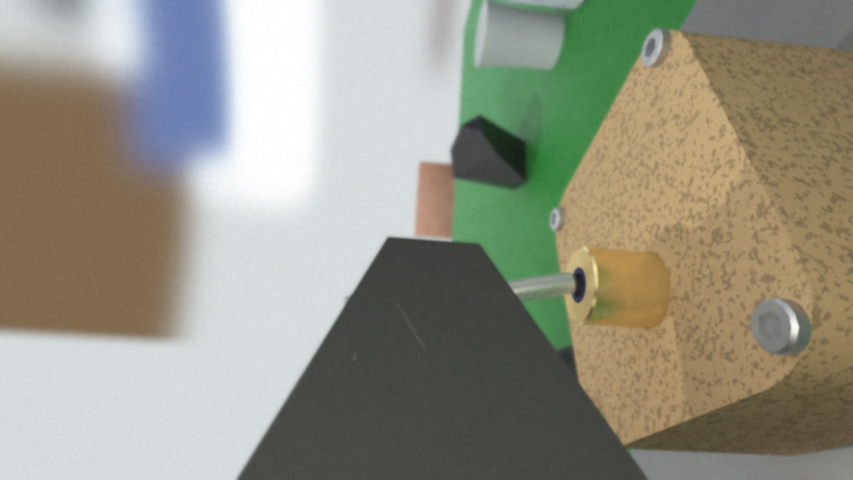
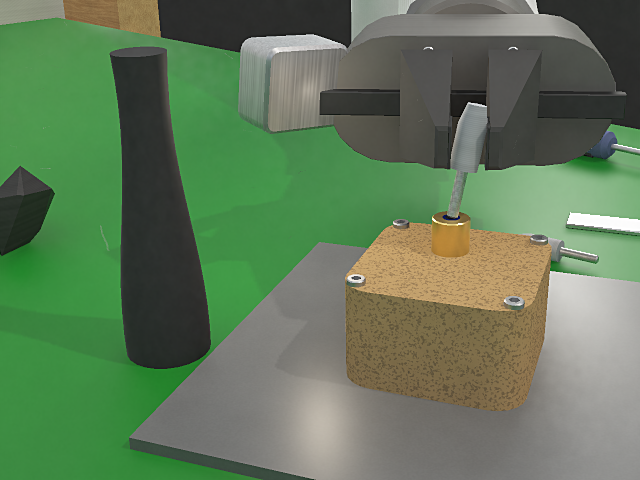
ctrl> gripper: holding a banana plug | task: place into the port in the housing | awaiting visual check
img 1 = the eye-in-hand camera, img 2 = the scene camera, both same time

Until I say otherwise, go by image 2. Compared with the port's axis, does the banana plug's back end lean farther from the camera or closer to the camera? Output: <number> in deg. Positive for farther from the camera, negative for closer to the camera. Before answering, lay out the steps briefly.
If it were straight, the banana plug would be seen about 69° from end-on
It's seen about 76° from end-on
Its back end leans 76 - 69 = 7° farther from the camera, so its leading end points closer to the camera
So: +7

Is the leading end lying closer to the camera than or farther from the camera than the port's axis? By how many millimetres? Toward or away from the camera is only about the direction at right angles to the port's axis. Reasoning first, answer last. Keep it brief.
Image 2: leading end at (452, 217), port at (451, 217)
Image 1: leading end at (574, 282), port at (578, 285)
Let g be the gap along the axis, d the offset away from image 2's camera, and s the offset to the right in image 2
s ≈ 0.3 mm
In image 2 it looks 0.1 mm out along the axis: 0.93 g + 0.36 d = 0.1
In image 1 it looks -0.4 mm across the axis (down is positive): 0.74 d + 0.67 s = -0.4
Solving: g = 0.4 mm, d = -0.8 mm
So: 0.8 mm closer

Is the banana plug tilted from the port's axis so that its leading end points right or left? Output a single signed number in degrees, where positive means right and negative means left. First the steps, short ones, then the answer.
Leading end at (452, 217)
30 mm back along its center line: (470, 136)
If it were straight, that would be at (455, 136)
The difference has a component of 15.4 px right
At about 2.9 px/mm, that's 15.4 / 2.9 = 5.3 mm
Its back end leans asin(5.3 / 30) = 10° that way, so its leading end points left
So: -10
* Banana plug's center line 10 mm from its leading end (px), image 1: (519, 290)
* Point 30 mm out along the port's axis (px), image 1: (411, 273)
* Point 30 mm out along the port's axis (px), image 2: (454, 137)
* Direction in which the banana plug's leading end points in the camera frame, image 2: [-0.17, 0.94, 0.29]
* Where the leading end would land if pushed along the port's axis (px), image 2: (452, 218)
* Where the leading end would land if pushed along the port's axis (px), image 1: (576, 282)

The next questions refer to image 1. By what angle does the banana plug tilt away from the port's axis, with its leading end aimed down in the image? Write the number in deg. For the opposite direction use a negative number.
-12

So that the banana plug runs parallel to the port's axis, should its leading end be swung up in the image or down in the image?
Down
